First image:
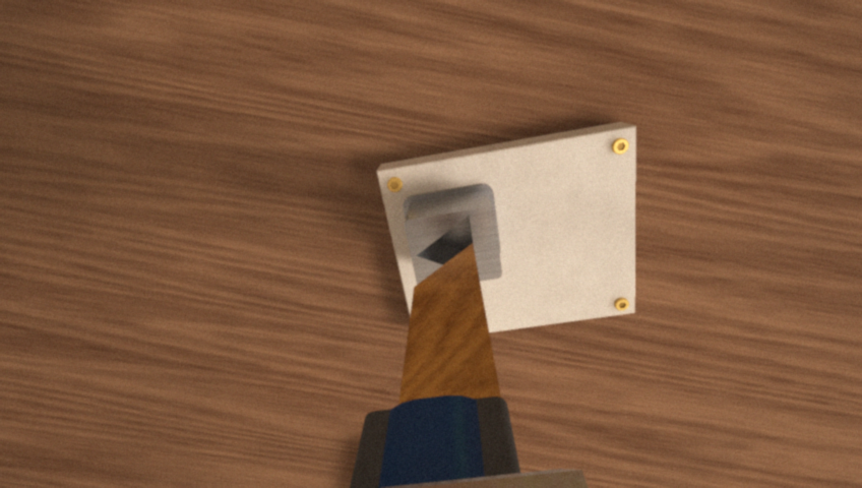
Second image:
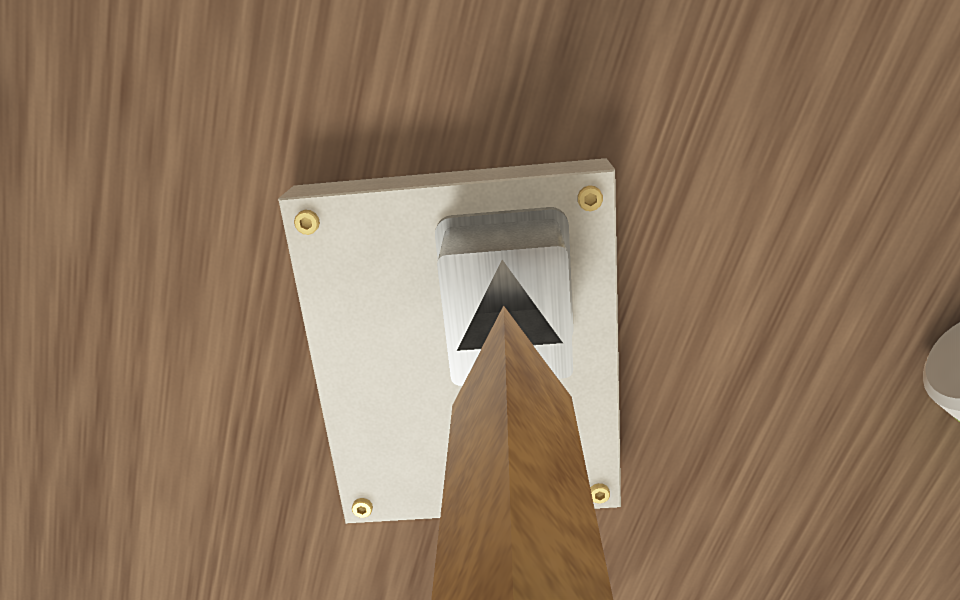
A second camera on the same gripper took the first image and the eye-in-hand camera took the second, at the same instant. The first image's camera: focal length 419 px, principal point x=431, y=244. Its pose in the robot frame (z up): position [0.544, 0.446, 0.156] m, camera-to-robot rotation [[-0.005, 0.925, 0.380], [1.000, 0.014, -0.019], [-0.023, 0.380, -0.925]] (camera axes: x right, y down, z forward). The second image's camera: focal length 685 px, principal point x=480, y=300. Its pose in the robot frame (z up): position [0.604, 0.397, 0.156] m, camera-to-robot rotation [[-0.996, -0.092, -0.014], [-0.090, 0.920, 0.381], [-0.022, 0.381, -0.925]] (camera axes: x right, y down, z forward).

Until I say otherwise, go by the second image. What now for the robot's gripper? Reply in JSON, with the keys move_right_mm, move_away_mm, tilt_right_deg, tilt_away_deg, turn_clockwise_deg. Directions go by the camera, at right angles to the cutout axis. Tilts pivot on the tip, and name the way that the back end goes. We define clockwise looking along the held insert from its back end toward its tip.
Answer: {"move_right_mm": 0.0, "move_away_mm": 0.0, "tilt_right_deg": 0, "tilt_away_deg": 0, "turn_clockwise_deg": 0}
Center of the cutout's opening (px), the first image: x=454, y=250
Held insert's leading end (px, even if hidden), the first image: x=456, y=278
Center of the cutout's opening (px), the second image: x=507, y=318
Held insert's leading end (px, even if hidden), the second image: x=509, y=366
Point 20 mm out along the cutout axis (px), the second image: x=508, y=367
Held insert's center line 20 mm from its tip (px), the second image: x=511, y=433
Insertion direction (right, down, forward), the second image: [0.02, -0.38, 0.92]
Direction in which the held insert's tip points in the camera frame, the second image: [0.02, -0.38, 0.92]
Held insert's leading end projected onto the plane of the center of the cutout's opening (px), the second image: x=507, y=318
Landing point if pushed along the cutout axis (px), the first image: x=454, y=249
